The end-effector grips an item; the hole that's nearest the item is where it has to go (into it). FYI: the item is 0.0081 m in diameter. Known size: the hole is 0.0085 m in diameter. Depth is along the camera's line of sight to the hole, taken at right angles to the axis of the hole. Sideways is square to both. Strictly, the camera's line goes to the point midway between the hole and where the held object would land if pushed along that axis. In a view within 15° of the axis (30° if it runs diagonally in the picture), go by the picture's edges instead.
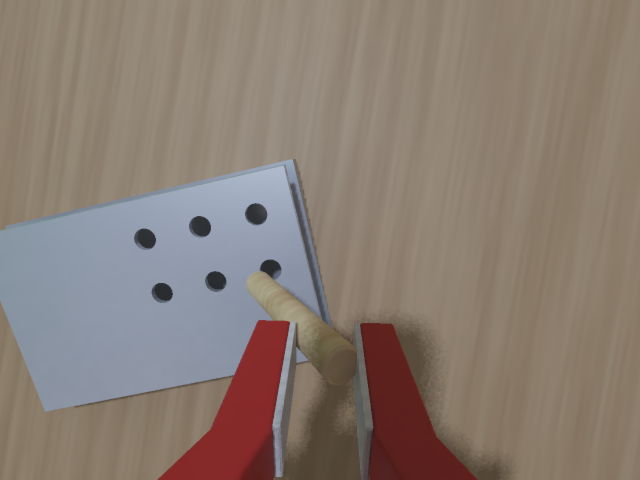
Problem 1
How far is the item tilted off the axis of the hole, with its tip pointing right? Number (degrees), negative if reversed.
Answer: -23

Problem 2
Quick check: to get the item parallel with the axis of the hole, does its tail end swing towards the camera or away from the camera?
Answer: away

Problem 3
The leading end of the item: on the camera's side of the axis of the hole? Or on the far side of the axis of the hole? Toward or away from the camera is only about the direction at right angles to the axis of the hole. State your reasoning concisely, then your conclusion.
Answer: Tip at (257, 283), hole at (270, 269)
Gap along the axis ≈ 26.1 mm
Pushed straight in, it lands at (270, 262)
Its miss has a component of 6.9 px towards the camera
Scale that way ≈ 2.48 px/mm
Offset = 6.9 / 2.48 = 2.8 mm
Answer: camera's side
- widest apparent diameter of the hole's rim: 22 px
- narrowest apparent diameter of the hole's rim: 21 px
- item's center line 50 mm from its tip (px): (330, 353)
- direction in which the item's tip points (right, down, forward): [-0.43, -0.17, 0.89]
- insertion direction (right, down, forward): [0.03, -0.19, 0.98]
